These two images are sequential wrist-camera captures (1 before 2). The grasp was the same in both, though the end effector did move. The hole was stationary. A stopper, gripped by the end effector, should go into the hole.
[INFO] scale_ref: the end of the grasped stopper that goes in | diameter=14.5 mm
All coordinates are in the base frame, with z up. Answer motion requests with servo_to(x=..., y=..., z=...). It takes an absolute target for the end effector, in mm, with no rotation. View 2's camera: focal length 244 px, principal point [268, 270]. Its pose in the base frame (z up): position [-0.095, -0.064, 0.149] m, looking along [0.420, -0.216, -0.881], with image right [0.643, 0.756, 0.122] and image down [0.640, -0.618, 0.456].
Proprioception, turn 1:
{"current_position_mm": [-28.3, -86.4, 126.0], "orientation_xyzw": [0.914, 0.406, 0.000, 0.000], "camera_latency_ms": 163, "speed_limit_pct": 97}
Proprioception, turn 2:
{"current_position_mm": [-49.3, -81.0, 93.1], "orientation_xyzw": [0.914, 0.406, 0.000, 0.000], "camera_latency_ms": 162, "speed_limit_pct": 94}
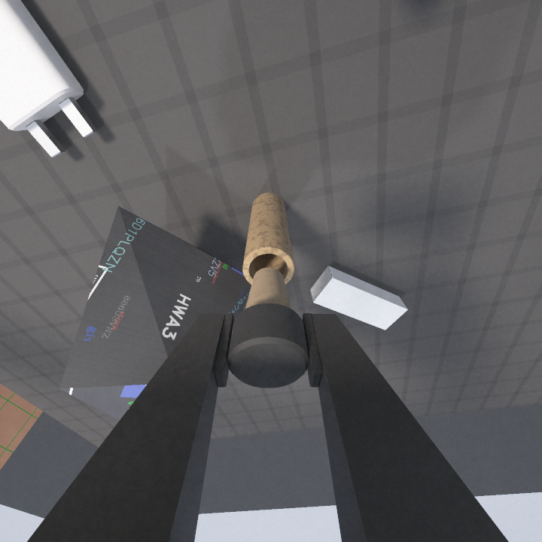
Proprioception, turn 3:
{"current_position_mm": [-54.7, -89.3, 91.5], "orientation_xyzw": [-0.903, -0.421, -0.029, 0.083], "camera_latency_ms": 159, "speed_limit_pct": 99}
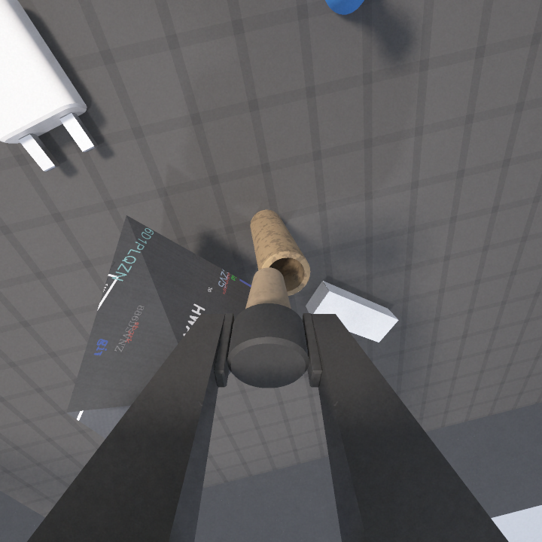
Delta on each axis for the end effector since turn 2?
[-5.4, -8.3, -1.6]
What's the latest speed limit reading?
99%
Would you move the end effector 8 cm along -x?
servo_to(x=-134.7, y=-89.3, z=91.5)
